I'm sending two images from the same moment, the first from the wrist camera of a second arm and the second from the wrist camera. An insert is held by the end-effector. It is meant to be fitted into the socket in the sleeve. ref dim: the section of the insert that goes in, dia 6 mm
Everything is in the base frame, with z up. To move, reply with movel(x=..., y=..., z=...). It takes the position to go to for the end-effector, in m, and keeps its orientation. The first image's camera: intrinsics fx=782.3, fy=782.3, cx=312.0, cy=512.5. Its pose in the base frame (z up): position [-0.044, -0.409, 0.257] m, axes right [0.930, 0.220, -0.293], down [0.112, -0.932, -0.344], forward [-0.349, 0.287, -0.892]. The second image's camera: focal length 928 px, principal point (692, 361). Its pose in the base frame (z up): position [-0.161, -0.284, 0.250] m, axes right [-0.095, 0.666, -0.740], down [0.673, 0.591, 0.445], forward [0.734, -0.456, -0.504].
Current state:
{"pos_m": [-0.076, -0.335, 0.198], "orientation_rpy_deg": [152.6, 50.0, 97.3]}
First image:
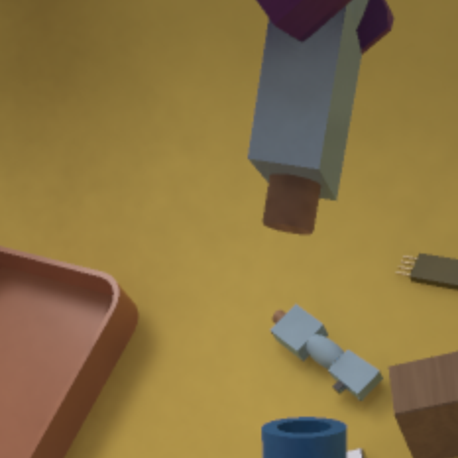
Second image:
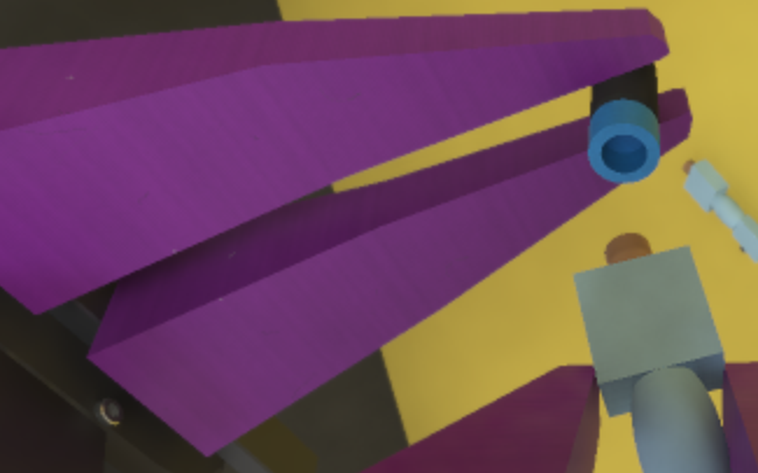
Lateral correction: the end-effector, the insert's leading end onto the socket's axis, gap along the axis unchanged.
movel(x=-0.074, y=-0.335, z=0.198)
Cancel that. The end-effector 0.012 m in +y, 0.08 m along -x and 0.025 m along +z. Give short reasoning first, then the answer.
Now at [-0.076, -0.335, 0.198]
Move by [-0.080, 0.012, 0.025]
x: -0.076 - 0.080 = -0.156
y: -0.335 + 0.012 = -0.323
z: 0.198 + 0.025 = 0.223
=> movel(x=-0.156, y=-0.323, z=0.223)
